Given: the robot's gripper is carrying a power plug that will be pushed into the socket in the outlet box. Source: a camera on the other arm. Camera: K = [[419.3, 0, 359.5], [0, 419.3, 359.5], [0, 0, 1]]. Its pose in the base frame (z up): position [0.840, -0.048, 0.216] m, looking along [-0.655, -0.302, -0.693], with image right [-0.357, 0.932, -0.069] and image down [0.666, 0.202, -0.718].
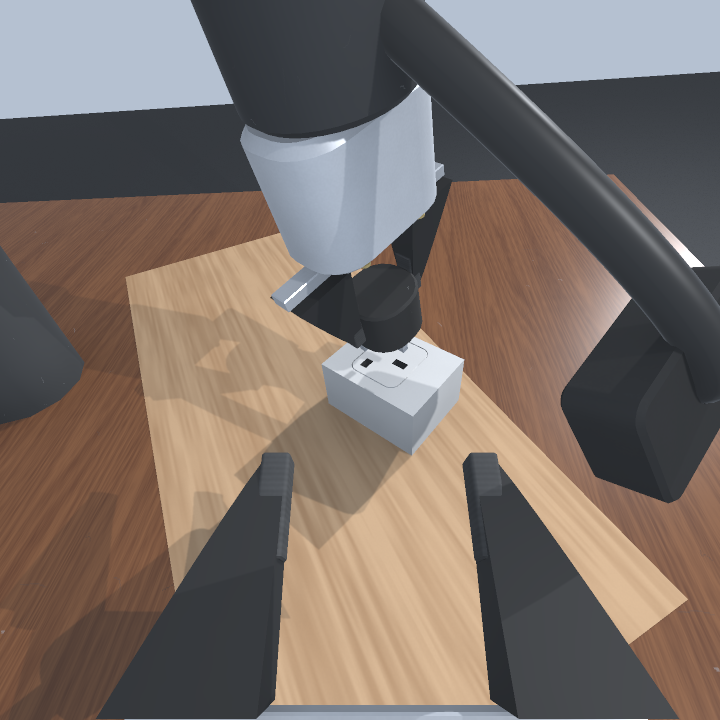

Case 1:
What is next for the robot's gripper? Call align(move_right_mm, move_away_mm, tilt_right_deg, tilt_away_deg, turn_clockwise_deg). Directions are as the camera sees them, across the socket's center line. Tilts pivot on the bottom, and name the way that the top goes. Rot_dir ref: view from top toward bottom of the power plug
align(-0.8, 0.4, 7, 11, -5)
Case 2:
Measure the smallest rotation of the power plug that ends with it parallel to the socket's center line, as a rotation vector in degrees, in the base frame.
[-3, -13, 0]
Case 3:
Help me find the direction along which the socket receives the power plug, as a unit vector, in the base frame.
[0.00, 0.00, -1.00]
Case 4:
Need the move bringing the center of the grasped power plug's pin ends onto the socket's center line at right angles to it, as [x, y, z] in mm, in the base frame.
[-0.1, -0.9, 0.0]
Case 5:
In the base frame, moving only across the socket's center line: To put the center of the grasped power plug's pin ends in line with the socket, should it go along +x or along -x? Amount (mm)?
-x, 0.1 mm
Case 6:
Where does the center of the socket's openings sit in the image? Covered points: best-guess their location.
(389, 359)
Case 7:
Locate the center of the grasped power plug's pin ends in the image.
(390, 342)
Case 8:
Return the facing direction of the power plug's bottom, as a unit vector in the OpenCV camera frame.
[0.20, 0.56, 0.80]
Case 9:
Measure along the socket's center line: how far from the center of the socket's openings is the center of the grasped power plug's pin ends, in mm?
14.3 mm
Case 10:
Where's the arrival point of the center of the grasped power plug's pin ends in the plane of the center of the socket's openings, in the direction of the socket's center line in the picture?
(391, 359)
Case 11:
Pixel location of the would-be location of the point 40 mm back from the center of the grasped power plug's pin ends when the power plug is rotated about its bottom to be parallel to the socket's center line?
(389, 284)
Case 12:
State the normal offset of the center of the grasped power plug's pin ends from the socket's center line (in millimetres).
0.9 mm
